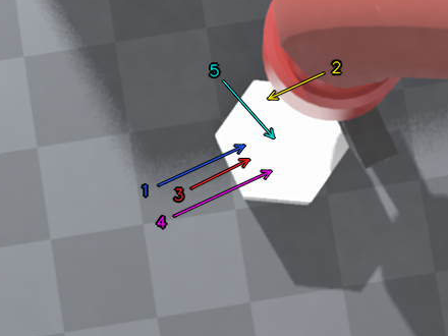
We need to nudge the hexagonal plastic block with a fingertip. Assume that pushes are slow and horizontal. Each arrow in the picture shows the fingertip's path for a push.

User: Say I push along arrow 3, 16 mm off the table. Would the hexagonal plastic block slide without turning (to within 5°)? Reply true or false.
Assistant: true
